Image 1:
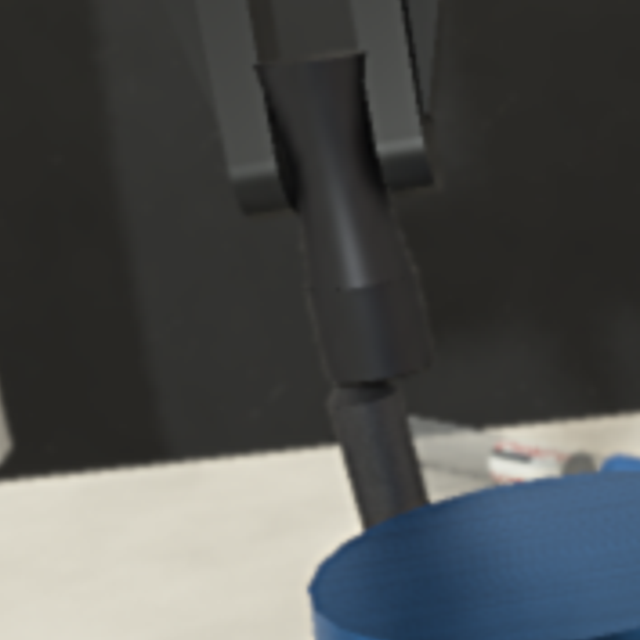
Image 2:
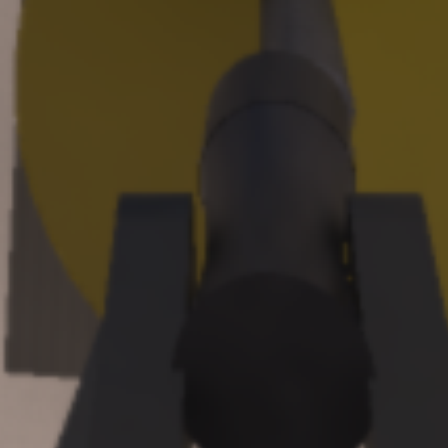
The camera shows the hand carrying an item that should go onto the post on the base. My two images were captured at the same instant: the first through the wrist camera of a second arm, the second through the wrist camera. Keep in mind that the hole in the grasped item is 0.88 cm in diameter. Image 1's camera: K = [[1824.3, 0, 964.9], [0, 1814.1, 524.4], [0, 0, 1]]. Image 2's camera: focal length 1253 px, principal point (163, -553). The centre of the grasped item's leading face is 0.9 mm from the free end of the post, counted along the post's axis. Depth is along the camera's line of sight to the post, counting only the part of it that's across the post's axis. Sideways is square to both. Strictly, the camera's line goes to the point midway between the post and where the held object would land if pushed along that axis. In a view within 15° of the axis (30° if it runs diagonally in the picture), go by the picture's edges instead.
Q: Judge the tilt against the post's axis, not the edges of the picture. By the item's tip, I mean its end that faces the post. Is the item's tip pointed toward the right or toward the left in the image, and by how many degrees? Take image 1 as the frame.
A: Toward the left, 2°
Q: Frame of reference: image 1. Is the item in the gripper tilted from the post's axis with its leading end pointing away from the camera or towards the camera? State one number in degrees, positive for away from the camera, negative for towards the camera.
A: 0
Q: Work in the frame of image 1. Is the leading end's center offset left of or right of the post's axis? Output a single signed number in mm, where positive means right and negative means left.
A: 3
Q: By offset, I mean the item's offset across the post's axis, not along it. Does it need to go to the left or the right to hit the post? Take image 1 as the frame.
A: left
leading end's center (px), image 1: (381, 369)
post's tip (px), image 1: (360, 381)
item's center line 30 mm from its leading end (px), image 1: (321, 104)
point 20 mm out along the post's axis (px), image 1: (313, 209)
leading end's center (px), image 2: (277, 123)
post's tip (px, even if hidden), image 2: (309, 118)
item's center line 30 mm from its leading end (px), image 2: (274, 331)
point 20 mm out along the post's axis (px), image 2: (323, 236)
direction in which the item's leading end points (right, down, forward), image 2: [0.10, 0.10, 0.99]
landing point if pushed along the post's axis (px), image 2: (277, 118)
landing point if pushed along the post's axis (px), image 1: (384, 377)
